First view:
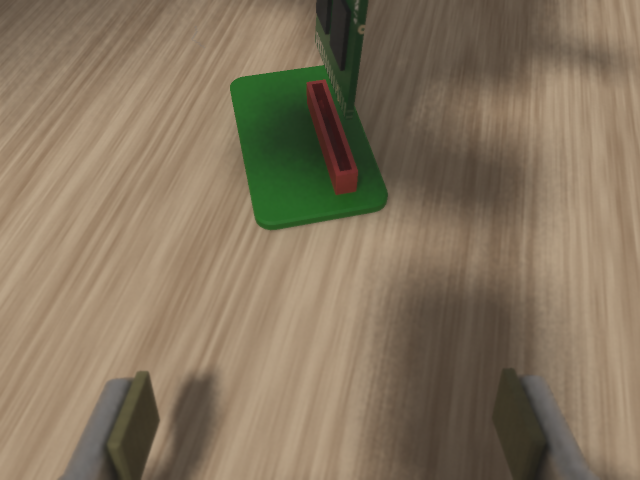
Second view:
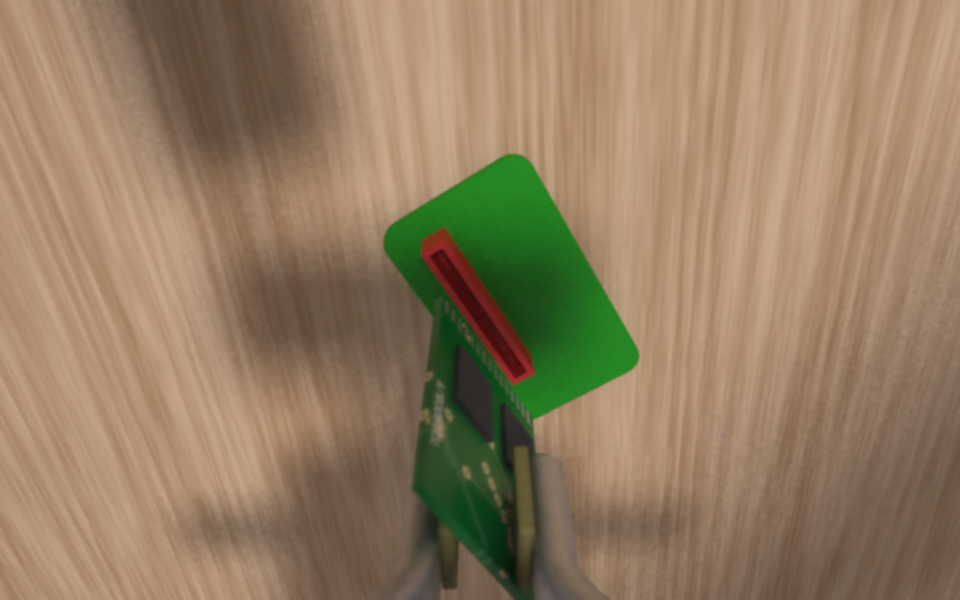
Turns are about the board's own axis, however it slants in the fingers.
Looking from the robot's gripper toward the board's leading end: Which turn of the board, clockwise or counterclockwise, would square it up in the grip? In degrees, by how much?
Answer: Clockwise, 31°

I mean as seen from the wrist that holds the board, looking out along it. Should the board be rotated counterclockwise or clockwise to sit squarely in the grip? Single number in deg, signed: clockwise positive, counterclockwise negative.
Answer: 31

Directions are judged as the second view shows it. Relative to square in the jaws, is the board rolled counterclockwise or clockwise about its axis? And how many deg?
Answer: Counterclockwise, 31°
